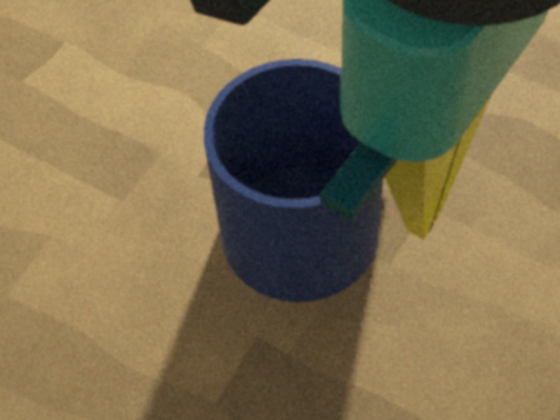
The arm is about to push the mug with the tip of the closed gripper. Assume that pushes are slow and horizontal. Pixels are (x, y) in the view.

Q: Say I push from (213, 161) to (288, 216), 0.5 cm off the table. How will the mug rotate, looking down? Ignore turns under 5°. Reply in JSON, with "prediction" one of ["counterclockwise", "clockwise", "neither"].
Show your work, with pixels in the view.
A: In the view, it goes mostly right.
The center of mass is at (307, 182). Projected to the push's height, it's at (309, 216).
The push's line passes below the center of mass.
Pushing right, below the center of mass, turns it counterclockwise.
Answer: {"prediction": "counterclockwise"}
